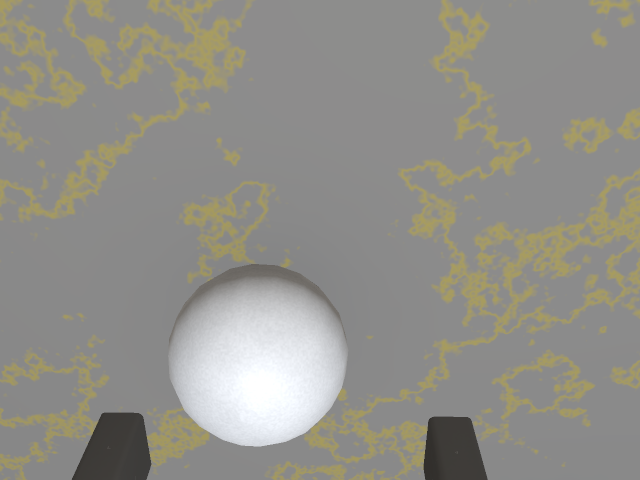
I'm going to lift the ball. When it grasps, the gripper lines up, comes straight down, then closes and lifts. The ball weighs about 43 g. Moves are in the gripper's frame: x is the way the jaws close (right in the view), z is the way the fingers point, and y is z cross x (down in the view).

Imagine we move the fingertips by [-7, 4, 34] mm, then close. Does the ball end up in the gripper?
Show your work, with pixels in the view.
Open fingertips: [155, 361] and [384, 364]
Their height above the table: 24 mm
Way in: clear.
The fingers overlap it by 28 mm from their tips.
Width at the pads: 51 mm
Once gripped, the pads press on it head-on.
Weight: about 43 g
Center of mass: [259, 353], 5 mm horizontally from the middle of where it's gripped
The pads can hold that.
Answer: Yes.
